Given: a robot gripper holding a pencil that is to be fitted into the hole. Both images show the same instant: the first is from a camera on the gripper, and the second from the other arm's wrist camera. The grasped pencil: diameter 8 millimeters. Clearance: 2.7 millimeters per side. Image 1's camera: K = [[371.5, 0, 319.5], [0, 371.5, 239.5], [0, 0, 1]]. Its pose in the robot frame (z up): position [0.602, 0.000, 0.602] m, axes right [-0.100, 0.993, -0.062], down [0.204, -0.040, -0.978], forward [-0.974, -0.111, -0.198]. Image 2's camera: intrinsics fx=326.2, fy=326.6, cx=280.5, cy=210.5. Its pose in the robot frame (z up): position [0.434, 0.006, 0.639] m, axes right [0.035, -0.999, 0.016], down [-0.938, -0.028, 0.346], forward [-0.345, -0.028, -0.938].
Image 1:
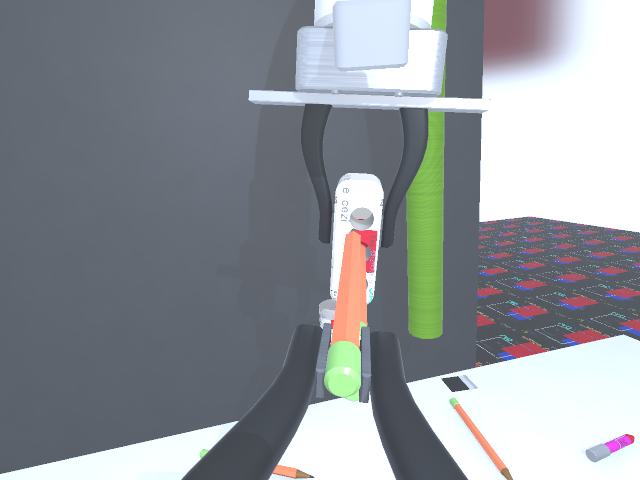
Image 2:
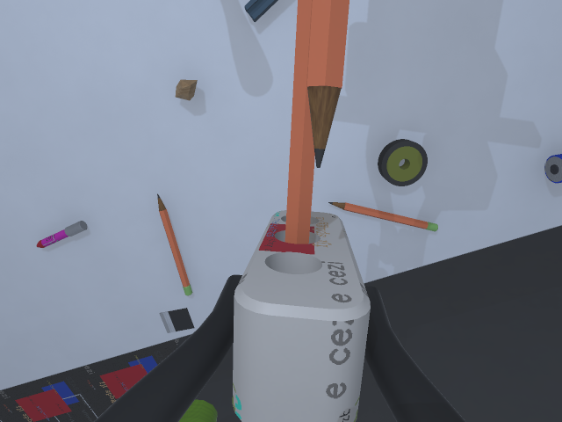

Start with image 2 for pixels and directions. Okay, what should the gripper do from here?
Move the pencil 4 mm to the left. Then slide it straight in.
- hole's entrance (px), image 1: (361, 219)
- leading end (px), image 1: (353, 228)
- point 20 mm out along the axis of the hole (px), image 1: (361, 229)
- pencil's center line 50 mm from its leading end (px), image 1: (350, 267)
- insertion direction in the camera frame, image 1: [0.11, -0.32, 0.94]
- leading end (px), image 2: (318, 167)
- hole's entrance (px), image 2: (293, 262)
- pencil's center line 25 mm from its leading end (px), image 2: (327, 40)
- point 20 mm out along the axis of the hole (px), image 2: (298, 177)
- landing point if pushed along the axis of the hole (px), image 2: (311, 264)
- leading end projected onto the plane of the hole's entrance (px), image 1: (354, 217)
